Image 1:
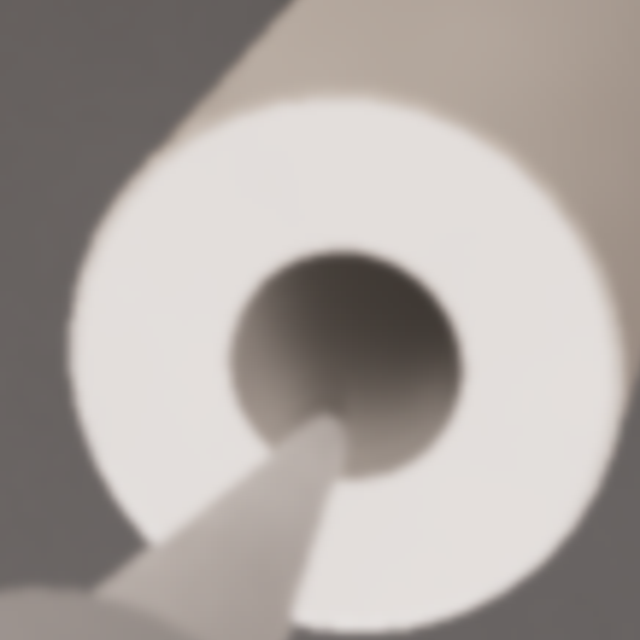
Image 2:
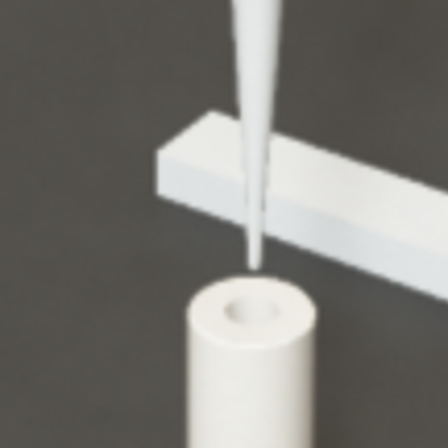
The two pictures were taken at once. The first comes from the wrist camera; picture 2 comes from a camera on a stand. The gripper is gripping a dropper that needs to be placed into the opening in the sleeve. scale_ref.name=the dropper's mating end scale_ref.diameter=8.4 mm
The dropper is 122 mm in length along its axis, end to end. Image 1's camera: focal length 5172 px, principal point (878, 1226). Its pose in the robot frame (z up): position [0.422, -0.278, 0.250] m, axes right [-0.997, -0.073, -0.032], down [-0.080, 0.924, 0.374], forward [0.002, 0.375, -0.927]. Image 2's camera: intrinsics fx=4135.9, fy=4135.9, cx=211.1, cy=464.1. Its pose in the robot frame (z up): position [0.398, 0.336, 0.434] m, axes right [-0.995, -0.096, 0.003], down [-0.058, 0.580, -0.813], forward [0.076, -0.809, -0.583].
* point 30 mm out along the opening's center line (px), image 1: (229, 565)
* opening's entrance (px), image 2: (251, 310)
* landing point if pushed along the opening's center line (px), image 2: (254, 313)
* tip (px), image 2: (254, 266)
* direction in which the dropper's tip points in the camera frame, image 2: [0.00, 0.84, 0.55]
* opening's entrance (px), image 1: (346, 366)
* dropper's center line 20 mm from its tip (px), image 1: (244, 556)
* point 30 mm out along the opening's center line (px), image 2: (253, 155)
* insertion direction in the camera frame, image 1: [0.03, -0.37, 0.93]
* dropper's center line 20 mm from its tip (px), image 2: (255, 159)
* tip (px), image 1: (325, 439)

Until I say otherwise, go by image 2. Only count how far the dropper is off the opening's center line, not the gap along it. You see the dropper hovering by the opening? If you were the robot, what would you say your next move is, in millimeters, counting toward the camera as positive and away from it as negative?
-0.7 mm

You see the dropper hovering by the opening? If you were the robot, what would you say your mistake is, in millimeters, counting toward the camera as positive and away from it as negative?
+0.7 mm
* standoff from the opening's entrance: 9.3 mm

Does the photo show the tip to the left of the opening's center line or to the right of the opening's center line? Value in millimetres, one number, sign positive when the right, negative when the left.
+0.4

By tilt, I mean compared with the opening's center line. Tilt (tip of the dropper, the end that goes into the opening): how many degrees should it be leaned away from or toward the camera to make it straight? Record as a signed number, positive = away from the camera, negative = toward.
2°
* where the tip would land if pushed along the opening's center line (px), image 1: (356, 383)
